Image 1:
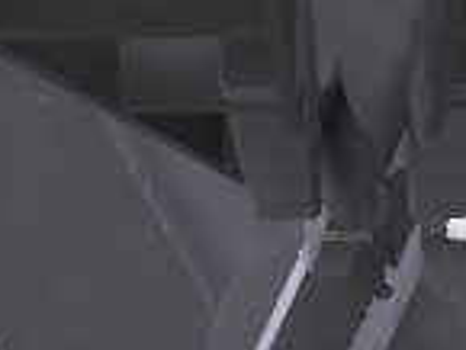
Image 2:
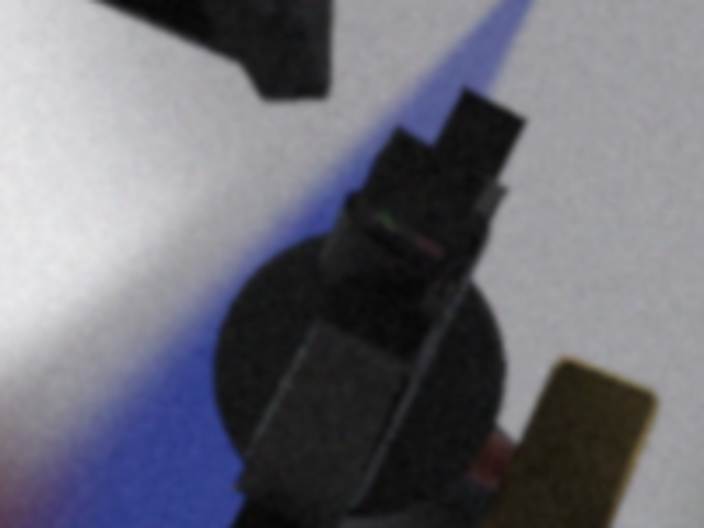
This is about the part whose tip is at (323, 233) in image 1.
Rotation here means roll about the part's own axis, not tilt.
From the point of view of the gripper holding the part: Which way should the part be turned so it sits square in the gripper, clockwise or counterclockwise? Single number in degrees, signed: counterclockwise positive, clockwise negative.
-5

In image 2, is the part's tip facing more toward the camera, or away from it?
toward
